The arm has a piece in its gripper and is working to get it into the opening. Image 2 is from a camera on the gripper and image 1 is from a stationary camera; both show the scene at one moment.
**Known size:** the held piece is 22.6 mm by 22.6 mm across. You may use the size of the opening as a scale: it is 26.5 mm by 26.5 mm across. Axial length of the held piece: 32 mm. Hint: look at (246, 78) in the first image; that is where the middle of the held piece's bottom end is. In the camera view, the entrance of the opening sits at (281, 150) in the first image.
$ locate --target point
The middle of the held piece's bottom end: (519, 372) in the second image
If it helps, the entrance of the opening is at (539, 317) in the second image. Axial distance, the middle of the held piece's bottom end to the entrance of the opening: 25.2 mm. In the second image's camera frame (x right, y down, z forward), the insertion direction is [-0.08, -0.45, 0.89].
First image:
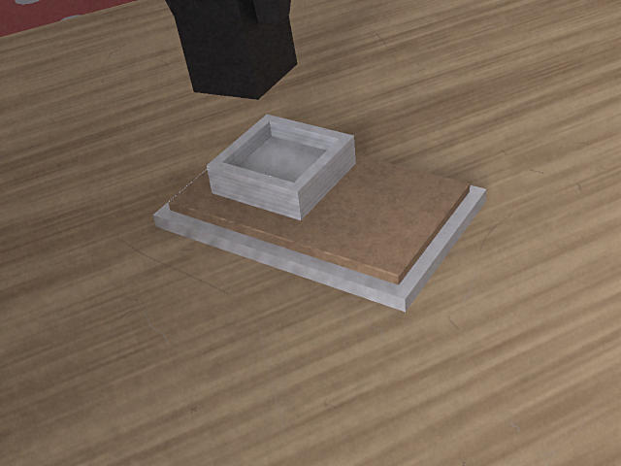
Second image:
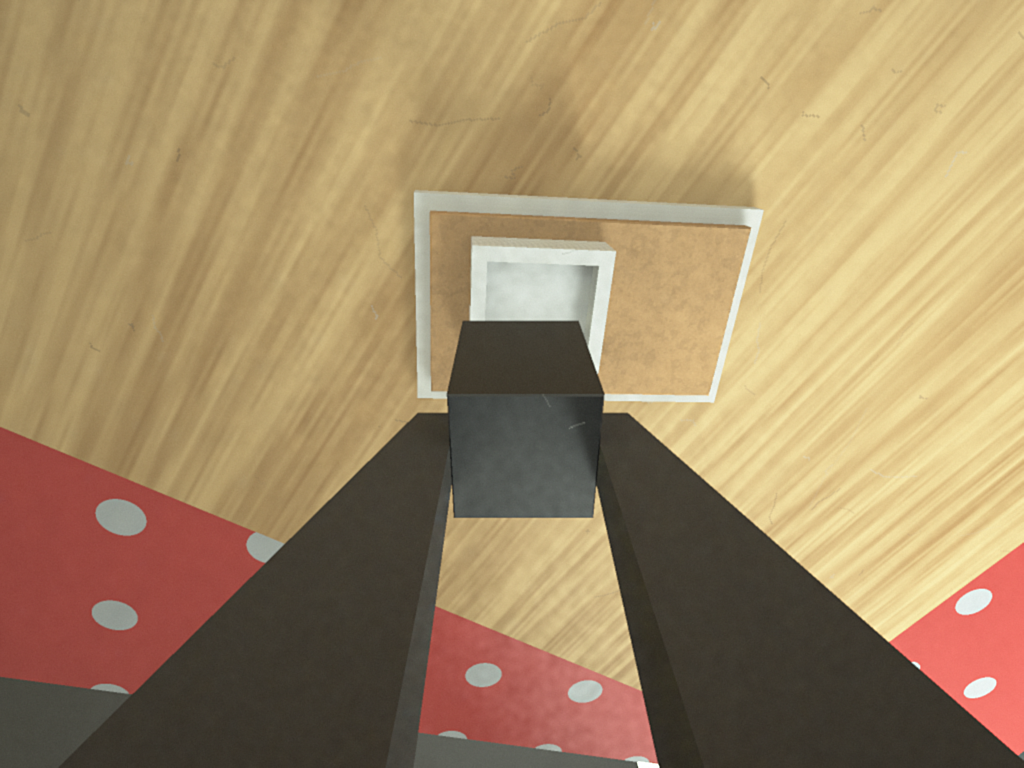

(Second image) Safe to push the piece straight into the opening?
Not yet. Swing the piece's tail end 4° to the right, pivoting on its leading end. Turn it 3° clockwise, as seen from its tail end. Shift the piece 8 mm to the right. Then slide it straight in.
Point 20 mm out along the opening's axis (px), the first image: (273, 93)
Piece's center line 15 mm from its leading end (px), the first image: (235, 31)
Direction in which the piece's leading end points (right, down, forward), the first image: [0.15, 0.80, 0.59]
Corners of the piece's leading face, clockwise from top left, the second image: (462, 320), (578, 320), (572, 420), (466, 420)
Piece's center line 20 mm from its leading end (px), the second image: (522, 421)
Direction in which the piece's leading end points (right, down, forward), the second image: [0.00, -0.45, 0.89]
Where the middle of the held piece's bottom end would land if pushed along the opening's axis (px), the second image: (509, 329)
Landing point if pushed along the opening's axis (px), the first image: (257, 150)

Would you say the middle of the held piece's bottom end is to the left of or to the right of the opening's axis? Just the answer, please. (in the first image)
Left

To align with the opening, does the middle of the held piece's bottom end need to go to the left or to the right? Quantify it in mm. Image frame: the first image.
7 mm right
